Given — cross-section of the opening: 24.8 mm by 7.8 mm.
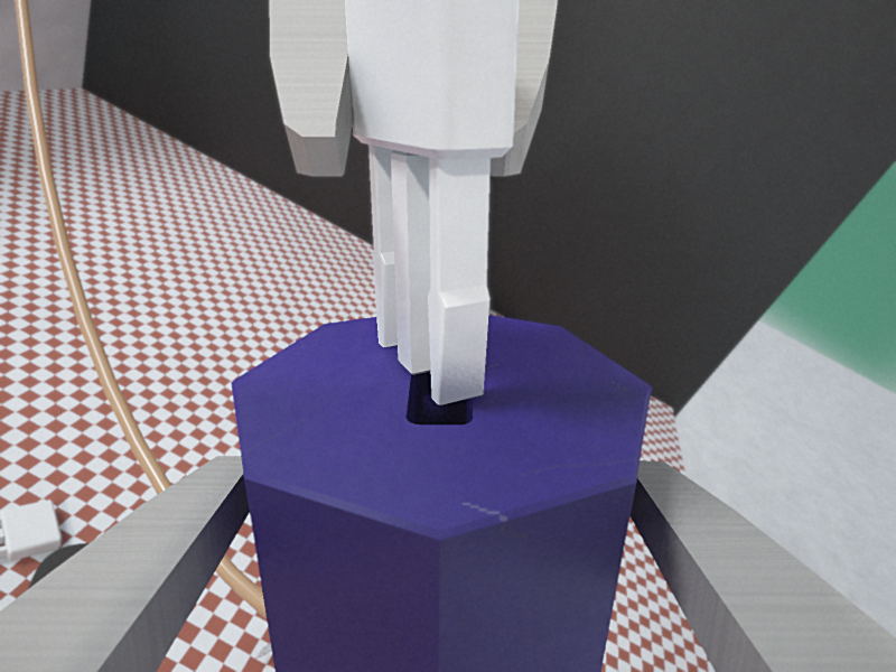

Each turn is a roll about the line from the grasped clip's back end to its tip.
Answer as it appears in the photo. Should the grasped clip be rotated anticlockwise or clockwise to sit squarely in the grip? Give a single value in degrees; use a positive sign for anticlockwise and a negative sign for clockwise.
-26.3
